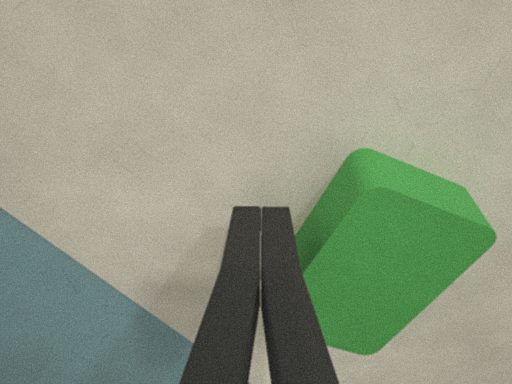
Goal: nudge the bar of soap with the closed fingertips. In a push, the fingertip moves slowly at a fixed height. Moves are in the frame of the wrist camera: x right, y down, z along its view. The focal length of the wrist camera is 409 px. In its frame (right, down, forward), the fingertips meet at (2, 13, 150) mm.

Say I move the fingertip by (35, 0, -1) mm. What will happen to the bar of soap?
It slides, and turns clockwise by about 25° (seen from above).

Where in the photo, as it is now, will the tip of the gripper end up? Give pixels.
(356, 226)

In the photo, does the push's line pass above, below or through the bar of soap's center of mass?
Above it

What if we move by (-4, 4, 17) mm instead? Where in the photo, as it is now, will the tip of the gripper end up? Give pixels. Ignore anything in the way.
(250, 233)

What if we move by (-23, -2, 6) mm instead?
(200, 221)

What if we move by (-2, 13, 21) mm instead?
(254, 253)
